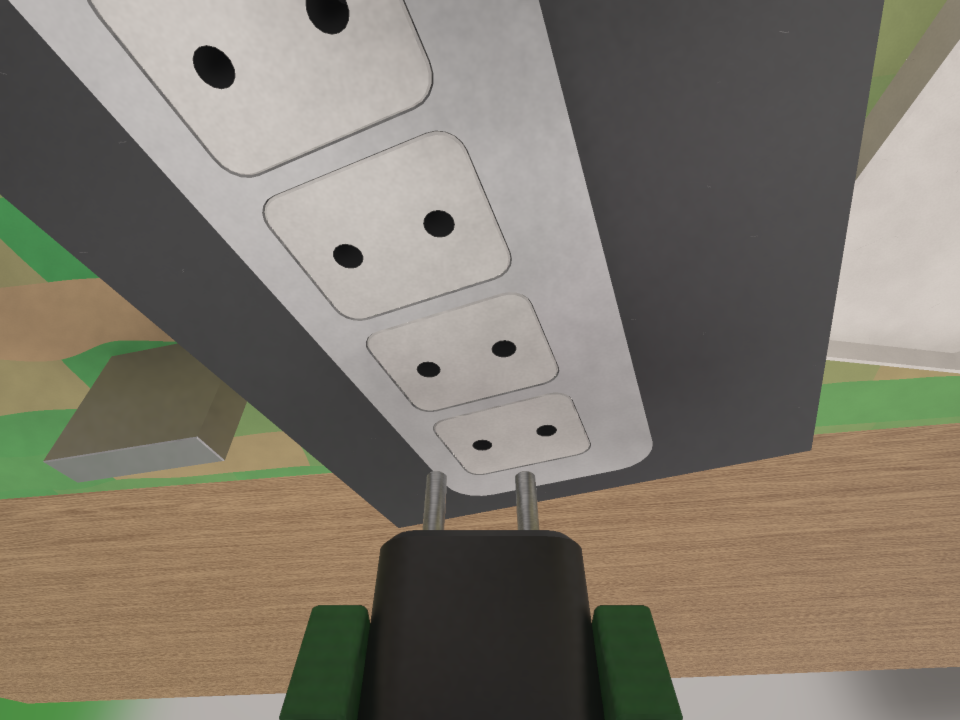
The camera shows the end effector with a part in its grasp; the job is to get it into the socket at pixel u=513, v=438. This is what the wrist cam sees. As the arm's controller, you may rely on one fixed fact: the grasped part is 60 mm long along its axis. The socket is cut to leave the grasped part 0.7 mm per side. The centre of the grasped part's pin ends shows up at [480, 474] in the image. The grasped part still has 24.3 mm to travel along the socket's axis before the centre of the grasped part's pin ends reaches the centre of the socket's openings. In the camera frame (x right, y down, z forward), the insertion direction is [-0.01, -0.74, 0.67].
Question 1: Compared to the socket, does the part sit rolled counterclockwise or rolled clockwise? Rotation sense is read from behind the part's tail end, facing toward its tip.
clockwise

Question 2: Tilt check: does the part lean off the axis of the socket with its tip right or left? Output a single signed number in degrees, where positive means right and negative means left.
1

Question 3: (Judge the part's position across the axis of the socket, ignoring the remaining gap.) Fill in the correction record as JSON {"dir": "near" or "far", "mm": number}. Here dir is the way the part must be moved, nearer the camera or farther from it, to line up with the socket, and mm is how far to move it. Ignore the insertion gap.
{"dir": "far", "mm": 22.7}

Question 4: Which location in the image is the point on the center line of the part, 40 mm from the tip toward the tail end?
[480, 692]

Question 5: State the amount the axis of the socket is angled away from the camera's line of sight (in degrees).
56°

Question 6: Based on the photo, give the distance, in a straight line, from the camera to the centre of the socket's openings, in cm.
14.5 cm

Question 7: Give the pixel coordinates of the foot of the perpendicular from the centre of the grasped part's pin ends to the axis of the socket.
[519, 520]

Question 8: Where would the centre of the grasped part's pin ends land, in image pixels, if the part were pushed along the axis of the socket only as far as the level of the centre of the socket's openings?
[479, 387]
